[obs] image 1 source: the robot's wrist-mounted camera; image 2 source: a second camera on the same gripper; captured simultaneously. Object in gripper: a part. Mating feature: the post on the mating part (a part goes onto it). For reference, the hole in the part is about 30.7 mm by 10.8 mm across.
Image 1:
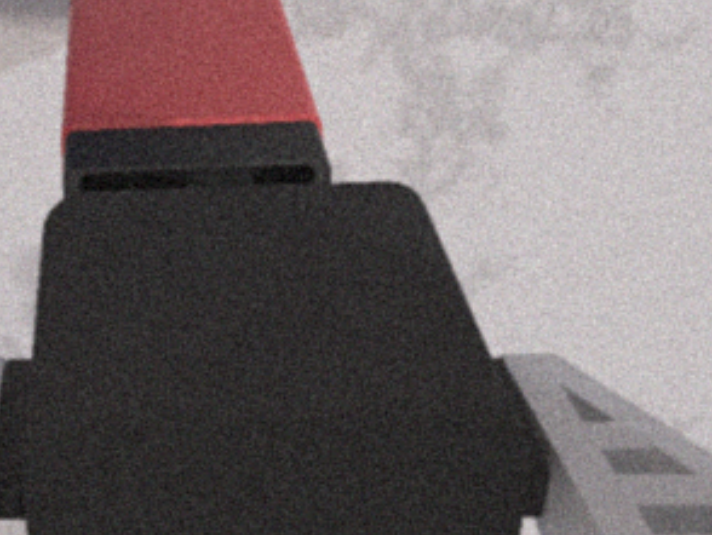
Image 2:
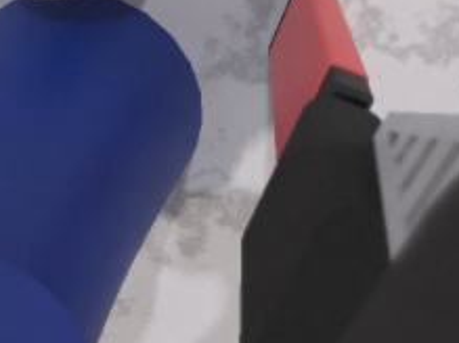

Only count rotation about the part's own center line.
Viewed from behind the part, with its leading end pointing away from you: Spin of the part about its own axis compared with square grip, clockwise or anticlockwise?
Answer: Anticlockwise
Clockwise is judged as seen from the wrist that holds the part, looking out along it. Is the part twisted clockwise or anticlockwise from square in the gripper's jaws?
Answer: Anticlockwise
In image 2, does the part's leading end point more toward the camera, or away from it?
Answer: Away
